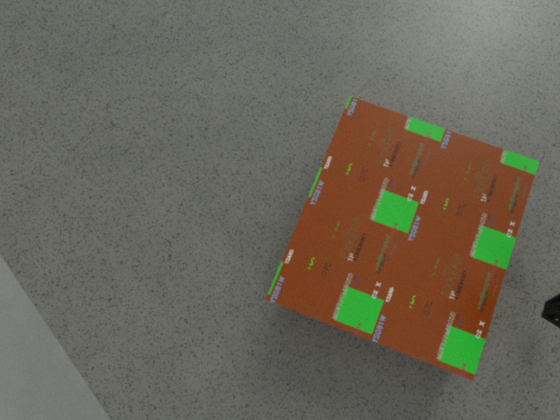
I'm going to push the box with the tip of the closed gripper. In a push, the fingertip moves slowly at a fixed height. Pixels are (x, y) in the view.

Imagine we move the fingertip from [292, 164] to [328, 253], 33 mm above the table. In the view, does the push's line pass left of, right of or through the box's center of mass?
Left of it

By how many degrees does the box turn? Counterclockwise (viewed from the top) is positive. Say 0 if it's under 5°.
18
